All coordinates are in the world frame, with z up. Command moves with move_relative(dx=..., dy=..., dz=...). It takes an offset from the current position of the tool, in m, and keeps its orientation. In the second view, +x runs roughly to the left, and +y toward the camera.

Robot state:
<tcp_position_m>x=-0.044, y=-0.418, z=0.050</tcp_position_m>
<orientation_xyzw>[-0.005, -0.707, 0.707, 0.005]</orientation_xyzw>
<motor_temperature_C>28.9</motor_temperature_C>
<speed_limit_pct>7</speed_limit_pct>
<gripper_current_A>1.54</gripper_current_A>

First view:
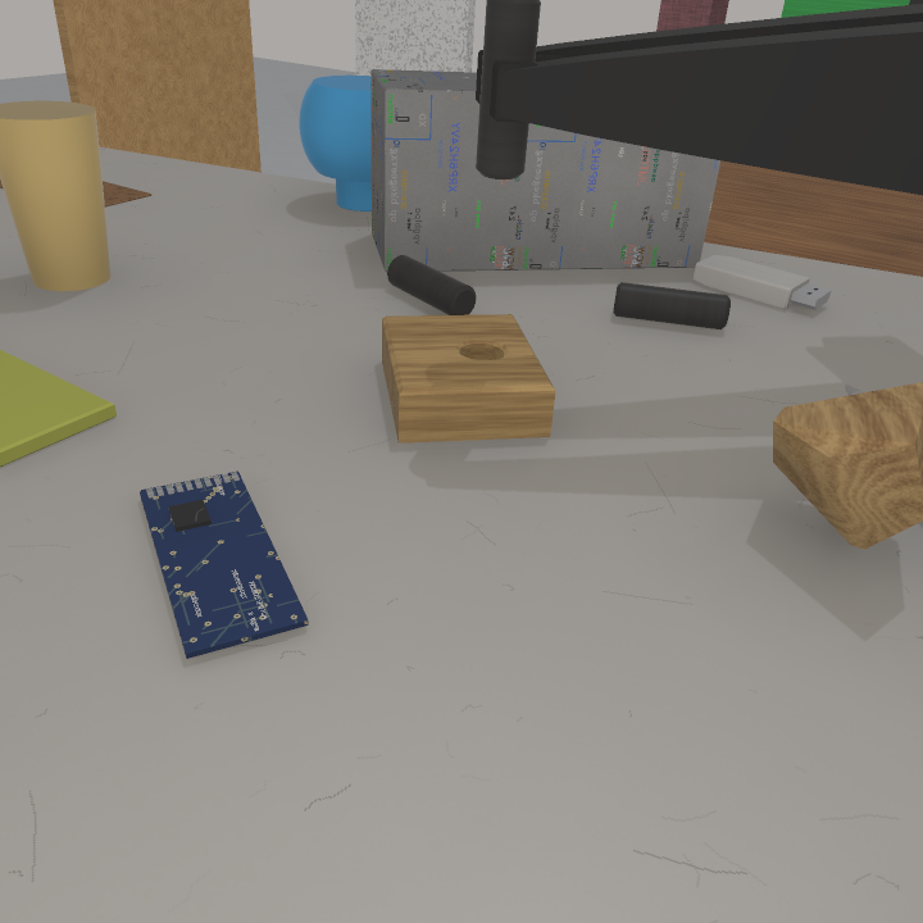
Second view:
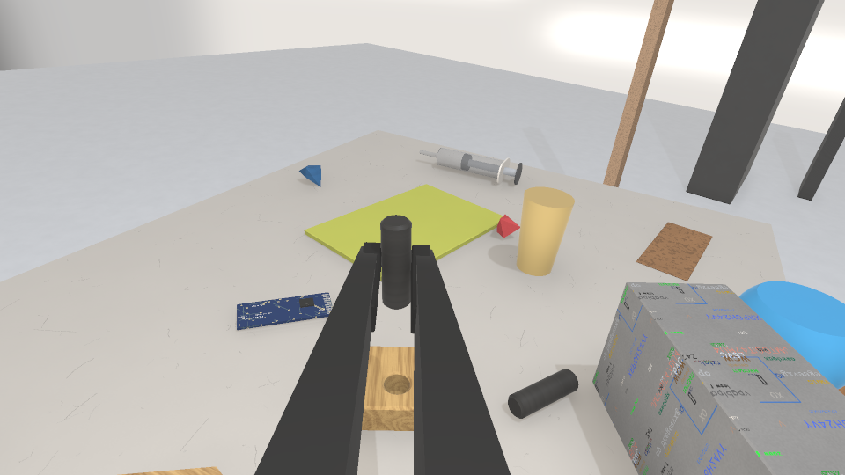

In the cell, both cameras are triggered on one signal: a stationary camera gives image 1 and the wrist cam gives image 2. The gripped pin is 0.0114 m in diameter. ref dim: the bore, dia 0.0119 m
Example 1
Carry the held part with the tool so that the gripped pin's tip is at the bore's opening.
move_relative(dx=-0.002, dy=-0.001, dz=-0.045)
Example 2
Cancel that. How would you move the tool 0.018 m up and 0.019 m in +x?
move_relative(dx=0.019, dy=0.000, dz=0.018)
